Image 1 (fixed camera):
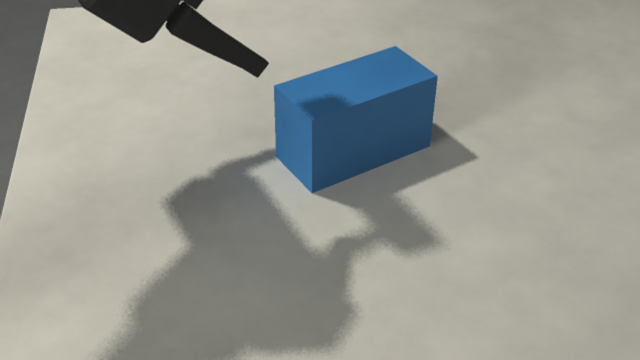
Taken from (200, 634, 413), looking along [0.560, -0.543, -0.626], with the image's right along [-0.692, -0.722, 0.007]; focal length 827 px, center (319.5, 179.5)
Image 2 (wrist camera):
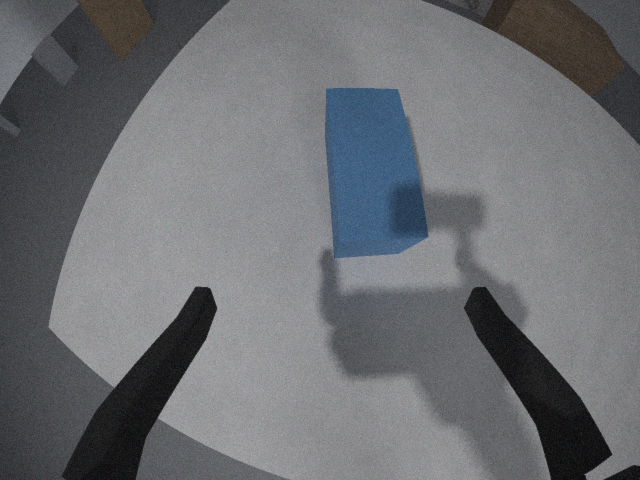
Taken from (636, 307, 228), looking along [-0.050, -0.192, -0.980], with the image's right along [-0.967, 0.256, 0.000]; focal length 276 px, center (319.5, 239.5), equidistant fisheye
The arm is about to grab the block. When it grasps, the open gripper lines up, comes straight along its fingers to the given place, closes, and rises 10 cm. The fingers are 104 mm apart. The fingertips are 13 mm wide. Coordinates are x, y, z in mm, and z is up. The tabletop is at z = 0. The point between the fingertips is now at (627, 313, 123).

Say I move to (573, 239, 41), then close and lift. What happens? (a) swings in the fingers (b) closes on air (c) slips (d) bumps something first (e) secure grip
e
